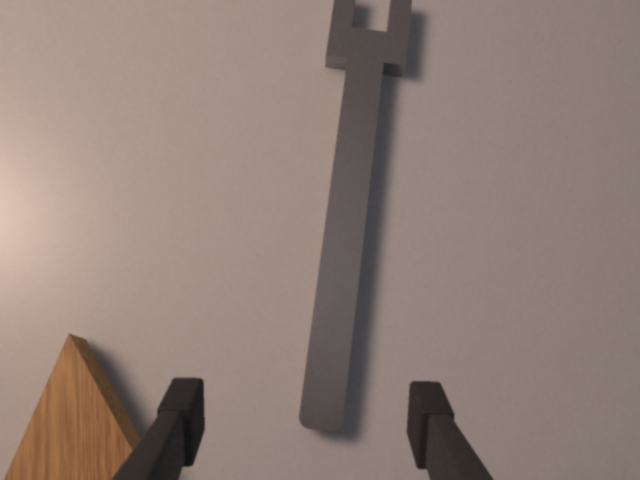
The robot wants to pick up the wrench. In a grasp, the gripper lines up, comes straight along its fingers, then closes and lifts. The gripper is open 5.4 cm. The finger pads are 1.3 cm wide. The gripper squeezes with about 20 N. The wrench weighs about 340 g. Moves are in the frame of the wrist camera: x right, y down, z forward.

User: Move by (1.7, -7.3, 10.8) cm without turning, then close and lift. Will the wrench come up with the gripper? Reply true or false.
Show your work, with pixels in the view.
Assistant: Open fingertips: (290, 174) and (409, 177)
Their height above the table: 0.8 cm
Way in: clear.
The fingers overlap it by 0.6 cm from their tips.
Width at the pads: 1.8 cm
Once gripped, the pads press on it about 10° from head-on.
Weight: about 340 g
Center of mass: (351, 169)
The pads can hold that.
Answer: true

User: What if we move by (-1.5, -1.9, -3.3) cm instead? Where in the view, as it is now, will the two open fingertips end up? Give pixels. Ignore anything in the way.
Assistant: (101, 360) and (361, 364)

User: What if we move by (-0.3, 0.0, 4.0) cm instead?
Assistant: (220, 370) and (381, 373)
